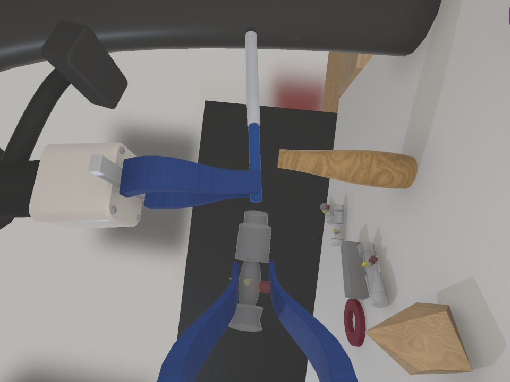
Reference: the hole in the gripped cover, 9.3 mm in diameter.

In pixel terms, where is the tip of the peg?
(256, 201)

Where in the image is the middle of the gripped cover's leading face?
(256, 213)

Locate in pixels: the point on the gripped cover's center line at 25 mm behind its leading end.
(252, 250)

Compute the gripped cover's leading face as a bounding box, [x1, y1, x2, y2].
[244, 210, 268, 216]

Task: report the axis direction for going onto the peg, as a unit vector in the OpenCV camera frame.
[-0.03, -0.96, 0.28]

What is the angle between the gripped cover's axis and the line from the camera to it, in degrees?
75 degrees

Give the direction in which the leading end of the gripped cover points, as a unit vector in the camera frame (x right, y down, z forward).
[0.10, -0.93, 0.35]

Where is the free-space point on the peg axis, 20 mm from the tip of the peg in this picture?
(257, 230)

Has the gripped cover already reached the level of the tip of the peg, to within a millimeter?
no

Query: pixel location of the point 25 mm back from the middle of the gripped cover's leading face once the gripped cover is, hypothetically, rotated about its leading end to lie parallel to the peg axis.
(257, 250)

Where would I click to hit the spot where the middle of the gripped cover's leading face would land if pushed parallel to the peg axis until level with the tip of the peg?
(256, 200)

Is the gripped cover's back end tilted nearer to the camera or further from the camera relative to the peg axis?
nearer

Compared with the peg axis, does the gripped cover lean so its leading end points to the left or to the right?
right

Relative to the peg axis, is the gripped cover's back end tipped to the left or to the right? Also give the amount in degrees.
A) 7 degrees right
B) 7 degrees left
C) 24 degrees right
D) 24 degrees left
B

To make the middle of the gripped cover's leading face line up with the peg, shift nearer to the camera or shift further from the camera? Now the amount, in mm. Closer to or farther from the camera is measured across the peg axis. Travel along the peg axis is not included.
Unclear from this view: probably between 5.0 mm nearer and 8.0 mm further. A closer look or another angle would help.

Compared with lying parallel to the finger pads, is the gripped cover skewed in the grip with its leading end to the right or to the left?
right

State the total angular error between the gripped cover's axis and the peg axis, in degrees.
8 degrees
